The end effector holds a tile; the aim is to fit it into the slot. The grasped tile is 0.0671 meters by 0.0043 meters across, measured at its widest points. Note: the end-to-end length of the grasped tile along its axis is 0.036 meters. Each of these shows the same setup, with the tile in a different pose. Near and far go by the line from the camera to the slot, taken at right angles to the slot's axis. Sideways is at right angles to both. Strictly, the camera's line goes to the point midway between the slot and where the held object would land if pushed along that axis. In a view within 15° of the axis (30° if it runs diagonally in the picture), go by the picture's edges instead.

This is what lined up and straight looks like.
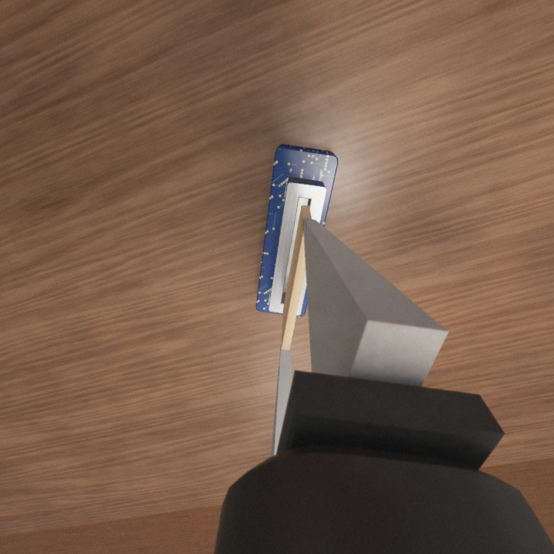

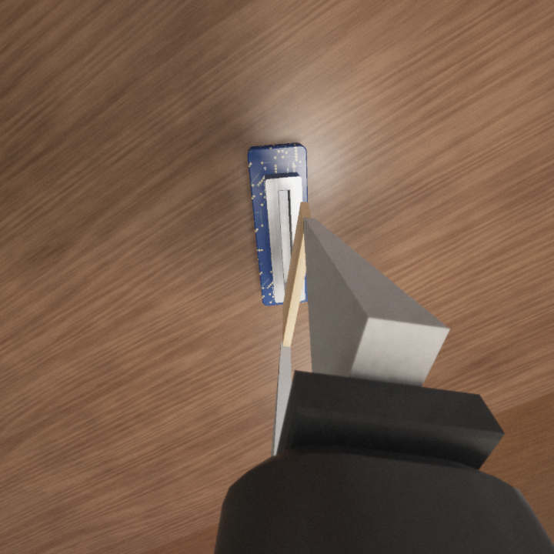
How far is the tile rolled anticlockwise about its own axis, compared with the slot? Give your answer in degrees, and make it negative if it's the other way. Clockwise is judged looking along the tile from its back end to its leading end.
-10.7
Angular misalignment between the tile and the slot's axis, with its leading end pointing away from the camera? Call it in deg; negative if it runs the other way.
-4.5
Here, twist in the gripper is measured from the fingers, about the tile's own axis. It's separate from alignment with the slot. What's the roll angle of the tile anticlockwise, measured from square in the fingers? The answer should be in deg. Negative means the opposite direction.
0.7

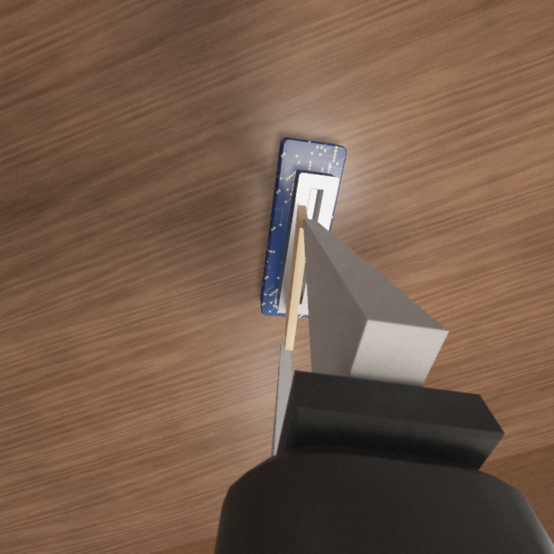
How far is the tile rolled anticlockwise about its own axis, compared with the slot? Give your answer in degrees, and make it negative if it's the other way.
3.1
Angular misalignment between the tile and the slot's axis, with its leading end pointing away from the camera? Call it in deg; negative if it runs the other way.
-0.5
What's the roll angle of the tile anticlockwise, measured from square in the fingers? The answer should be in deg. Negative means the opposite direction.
3.1

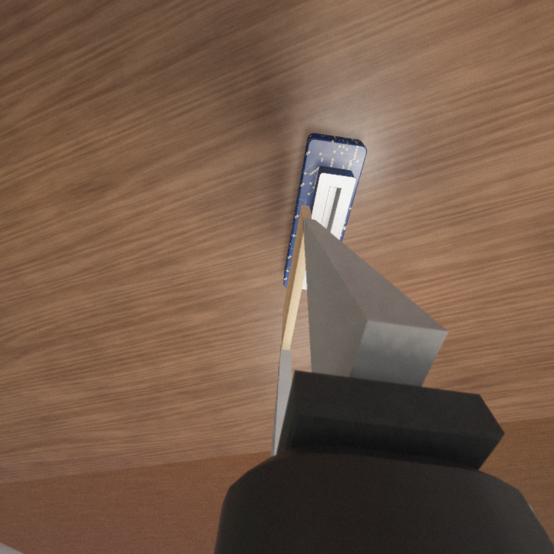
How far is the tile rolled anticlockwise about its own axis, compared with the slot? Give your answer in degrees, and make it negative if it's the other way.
0.0
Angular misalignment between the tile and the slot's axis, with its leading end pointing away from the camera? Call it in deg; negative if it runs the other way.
6.0
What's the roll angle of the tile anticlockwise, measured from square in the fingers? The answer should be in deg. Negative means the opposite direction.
0.0

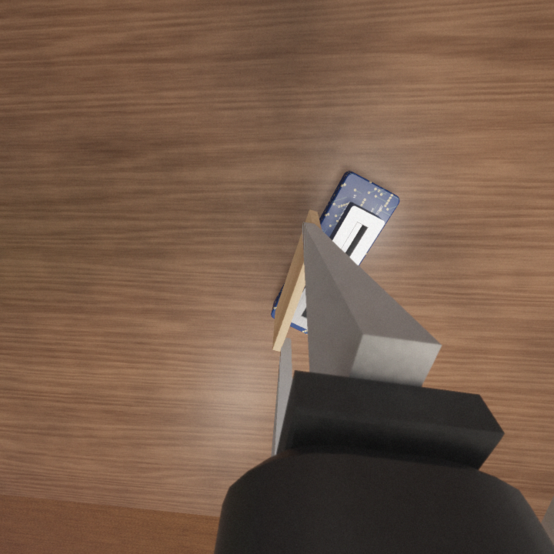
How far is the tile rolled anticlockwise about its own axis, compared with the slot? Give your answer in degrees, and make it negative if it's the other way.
9.8
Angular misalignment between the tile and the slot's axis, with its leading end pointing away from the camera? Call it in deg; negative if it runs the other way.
-6.3
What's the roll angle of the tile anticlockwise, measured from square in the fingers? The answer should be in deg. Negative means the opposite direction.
-7.8

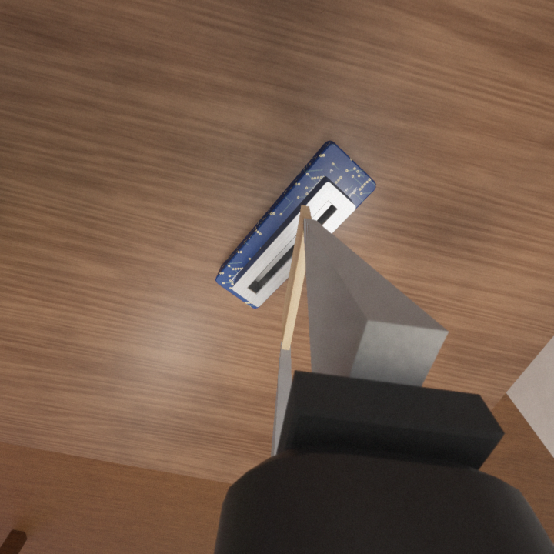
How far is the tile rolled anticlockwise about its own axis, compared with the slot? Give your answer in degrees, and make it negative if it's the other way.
32.0
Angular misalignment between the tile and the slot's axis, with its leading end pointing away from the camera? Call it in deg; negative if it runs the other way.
0.4
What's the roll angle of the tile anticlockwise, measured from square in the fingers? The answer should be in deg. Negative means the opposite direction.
0.0

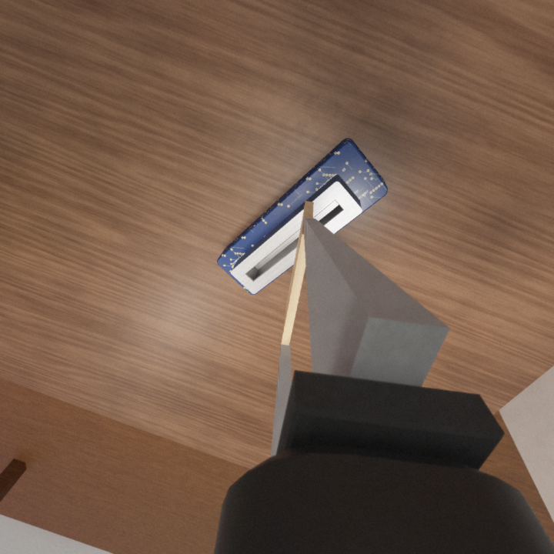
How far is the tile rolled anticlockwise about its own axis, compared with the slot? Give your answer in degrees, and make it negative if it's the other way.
38.3
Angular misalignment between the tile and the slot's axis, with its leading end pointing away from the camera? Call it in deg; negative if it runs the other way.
-4.0
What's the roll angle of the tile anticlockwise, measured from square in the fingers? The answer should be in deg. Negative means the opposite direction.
0.1

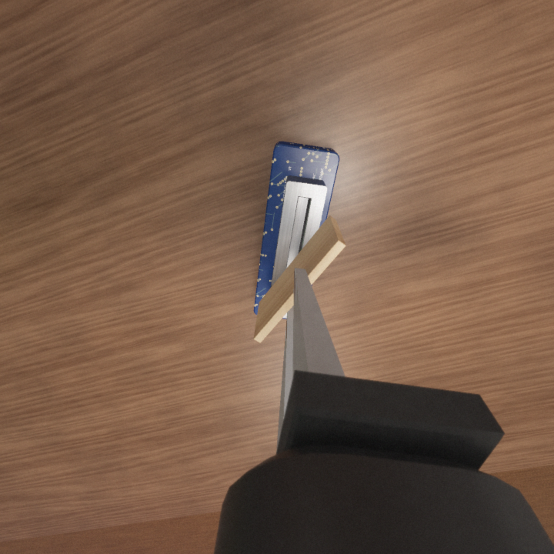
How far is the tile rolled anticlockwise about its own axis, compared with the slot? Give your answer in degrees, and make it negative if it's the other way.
-27.2
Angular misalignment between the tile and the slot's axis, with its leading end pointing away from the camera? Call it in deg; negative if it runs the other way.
0.0
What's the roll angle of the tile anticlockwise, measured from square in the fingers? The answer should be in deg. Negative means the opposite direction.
-27.2
